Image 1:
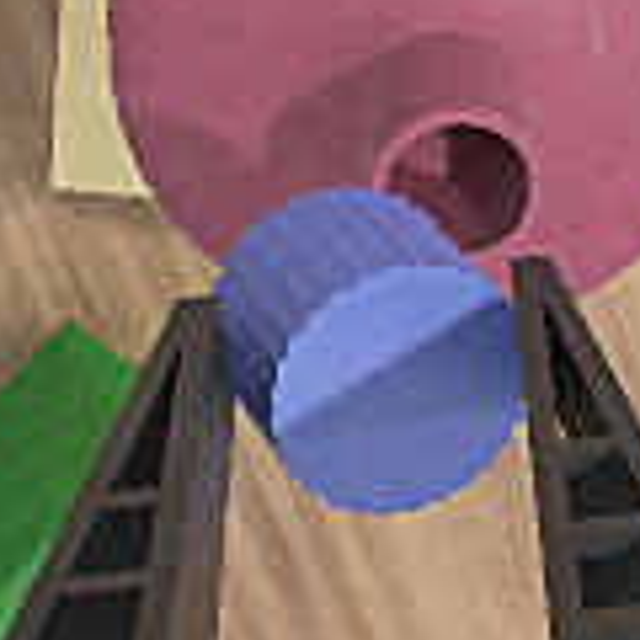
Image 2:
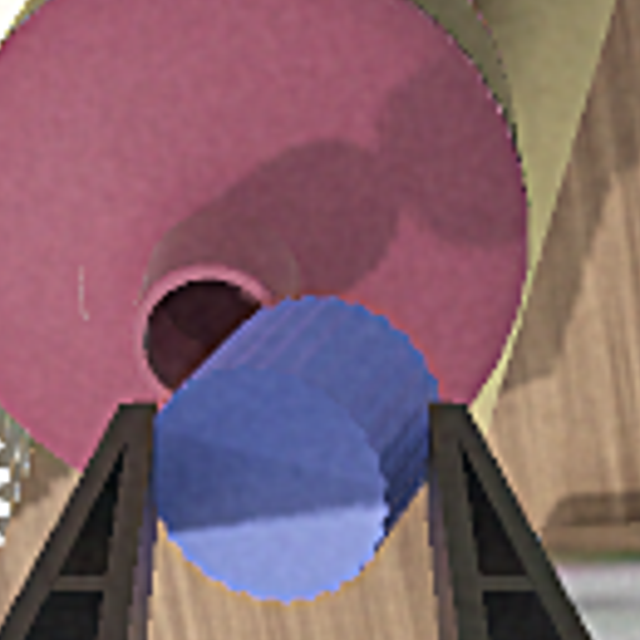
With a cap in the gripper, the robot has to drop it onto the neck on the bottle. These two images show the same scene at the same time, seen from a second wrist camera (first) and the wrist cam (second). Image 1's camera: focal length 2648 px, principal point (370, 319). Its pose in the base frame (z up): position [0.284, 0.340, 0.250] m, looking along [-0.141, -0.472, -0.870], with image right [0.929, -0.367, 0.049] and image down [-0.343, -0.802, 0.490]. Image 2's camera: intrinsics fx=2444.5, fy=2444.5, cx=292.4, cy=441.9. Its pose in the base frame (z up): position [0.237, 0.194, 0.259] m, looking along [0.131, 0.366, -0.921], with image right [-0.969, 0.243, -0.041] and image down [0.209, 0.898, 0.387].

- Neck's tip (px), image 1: (458, 190)
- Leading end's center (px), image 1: (333, 307)
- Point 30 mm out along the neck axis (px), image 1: (495, 406)
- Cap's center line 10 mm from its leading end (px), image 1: (383, 368)
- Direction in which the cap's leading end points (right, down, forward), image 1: [-0.34, -0.40, 0.85]
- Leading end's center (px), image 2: (329, 409)
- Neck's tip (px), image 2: (210, 342)
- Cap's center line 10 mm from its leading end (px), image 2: (282, 464)
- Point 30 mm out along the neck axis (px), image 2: (178, 499)
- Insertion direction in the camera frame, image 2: [0.04, -0.39, 0.92]
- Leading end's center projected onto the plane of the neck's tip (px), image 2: (334, 341)
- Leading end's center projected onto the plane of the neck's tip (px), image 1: (326, 212)
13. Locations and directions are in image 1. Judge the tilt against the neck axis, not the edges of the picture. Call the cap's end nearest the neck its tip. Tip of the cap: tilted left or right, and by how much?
Left by 17°
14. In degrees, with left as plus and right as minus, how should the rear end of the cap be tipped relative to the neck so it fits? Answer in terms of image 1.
+17°
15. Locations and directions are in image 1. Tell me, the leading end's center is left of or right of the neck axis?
Left
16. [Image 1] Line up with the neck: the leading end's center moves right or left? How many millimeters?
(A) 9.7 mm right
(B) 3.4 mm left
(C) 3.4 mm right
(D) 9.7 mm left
A
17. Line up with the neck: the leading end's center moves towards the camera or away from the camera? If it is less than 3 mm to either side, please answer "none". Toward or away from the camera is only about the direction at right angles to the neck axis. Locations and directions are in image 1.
none
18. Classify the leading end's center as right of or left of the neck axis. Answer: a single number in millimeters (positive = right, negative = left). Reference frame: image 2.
9.5
